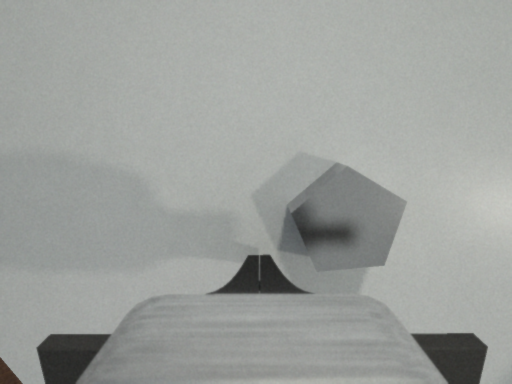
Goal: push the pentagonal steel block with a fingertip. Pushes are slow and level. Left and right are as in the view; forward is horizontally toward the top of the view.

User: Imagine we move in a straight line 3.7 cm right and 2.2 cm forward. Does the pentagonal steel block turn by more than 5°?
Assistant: No.
